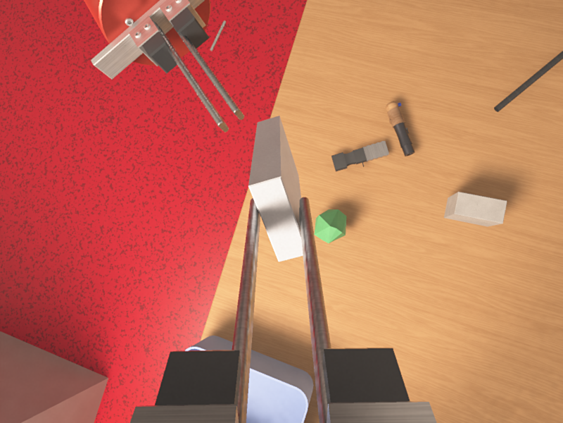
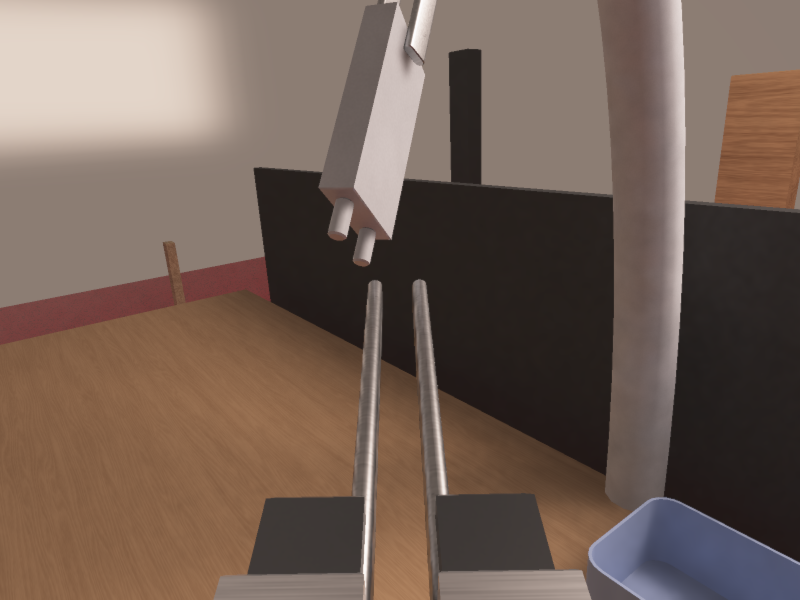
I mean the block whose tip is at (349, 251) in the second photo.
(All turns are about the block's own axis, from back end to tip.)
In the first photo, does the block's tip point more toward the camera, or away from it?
away
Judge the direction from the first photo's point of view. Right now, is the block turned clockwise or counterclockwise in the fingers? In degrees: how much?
counterclockwise, 17°
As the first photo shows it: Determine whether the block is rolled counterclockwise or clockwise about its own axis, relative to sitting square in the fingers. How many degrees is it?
counterclockwise, 17°
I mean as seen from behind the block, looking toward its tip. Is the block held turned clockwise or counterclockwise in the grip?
counterclockwise
